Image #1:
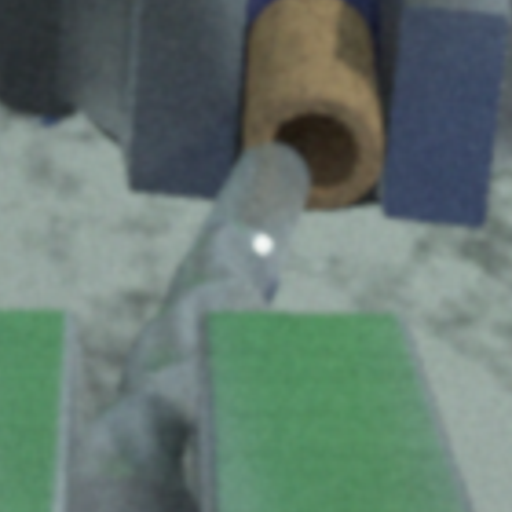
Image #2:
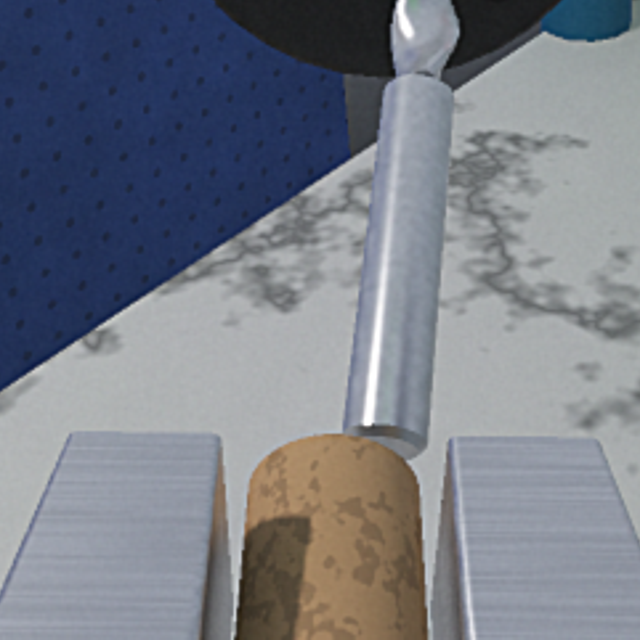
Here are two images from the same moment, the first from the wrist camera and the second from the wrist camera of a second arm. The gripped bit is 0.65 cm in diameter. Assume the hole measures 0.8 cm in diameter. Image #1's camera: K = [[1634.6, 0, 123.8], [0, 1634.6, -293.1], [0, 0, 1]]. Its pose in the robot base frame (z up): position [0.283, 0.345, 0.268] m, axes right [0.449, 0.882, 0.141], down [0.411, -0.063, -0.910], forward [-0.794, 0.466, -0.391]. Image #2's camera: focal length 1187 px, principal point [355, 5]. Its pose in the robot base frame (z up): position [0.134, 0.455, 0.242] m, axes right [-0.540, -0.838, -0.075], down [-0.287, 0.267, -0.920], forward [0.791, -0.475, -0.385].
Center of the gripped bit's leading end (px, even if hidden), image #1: [271, 180]
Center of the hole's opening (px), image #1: [313, 153]
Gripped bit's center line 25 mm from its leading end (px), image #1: [242, 246]
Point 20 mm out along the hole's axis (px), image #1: [318, 295]
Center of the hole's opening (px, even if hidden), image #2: [334, 490]
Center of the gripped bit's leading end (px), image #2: [383, 449]
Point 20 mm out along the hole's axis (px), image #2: [337, 296]
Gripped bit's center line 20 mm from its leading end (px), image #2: [407, 215]
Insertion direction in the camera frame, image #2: [0.00, 0.48, -0.88]
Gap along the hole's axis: 4.1 mm
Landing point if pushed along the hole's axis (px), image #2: [385, 495]
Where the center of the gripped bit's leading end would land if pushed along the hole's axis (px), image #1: [272, 154]

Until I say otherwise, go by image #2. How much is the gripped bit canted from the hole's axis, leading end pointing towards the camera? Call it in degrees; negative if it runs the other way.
-21

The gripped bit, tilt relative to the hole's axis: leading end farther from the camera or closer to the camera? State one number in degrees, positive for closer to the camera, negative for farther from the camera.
-21

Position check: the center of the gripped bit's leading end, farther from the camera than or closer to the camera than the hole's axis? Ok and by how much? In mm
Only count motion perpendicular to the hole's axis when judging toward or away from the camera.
0.6 mm farther

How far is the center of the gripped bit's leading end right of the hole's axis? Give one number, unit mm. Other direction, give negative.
3.6

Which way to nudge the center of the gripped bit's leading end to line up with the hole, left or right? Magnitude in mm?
3.6 mm left

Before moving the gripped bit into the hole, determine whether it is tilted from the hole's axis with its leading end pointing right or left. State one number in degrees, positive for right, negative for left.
-7

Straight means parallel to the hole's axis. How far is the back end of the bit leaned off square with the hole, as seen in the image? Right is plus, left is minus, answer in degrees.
7°
